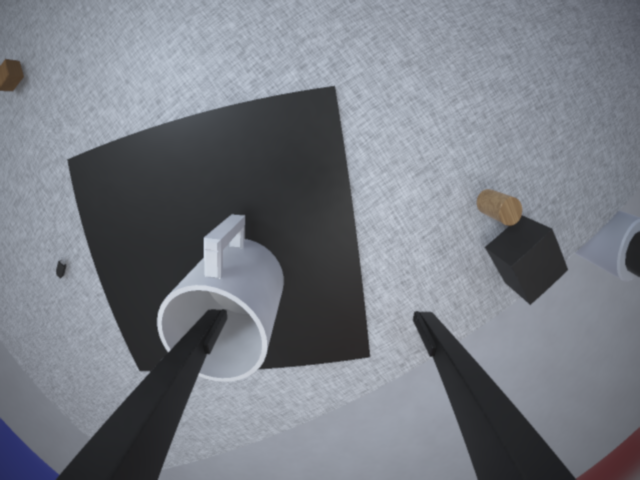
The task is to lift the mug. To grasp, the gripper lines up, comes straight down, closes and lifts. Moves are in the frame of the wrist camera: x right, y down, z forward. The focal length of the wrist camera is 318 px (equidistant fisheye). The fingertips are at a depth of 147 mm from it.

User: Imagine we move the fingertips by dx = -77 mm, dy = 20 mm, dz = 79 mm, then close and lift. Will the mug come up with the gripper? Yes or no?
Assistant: Yes

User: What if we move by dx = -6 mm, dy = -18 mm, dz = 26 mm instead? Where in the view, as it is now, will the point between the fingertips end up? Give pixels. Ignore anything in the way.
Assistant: (310, 273)

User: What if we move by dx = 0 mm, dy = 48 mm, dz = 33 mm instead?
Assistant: (320, 379)

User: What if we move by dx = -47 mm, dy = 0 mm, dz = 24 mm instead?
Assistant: (236, 305)

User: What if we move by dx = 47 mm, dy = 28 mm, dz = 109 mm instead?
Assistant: (376, 317)

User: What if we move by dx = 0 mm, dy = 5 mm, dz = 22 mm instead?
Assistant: (320, 315)

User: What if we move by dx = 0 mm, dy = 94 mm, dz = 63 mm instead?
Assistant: (320, 415)

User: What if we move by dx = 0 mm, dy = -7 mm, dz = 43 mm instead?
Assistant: (320, 289)

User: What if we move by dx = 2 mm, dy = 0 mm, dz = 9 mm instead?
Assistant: (325, 312)
